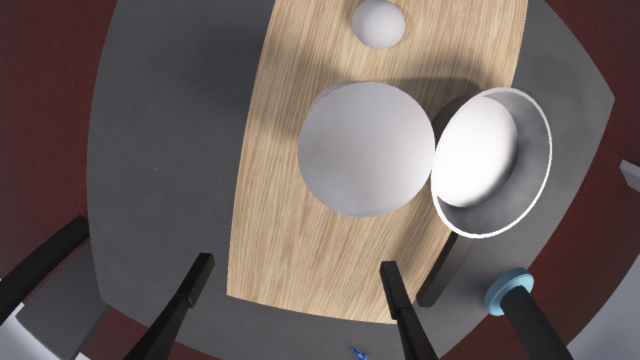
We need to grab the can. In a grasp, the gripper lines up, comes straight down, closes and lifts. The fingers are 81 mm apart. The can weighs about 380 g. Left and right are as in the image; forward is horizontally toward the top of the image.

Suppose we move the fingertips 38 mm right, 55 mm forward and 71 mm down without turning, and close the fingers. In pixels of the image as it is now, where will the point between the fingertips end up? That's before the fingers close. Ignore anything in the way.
[361, 123]

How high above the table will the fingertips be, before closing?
72 mm

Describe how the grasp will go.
It's held firmly, and lifts cleanly.

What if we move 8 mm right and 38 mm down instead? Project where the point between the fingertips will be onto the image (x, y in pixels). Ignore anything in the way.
[314, 225]

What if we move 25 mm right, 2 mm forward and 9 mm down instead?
[347, 252]

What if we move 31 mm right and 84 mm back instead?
[348, 355]
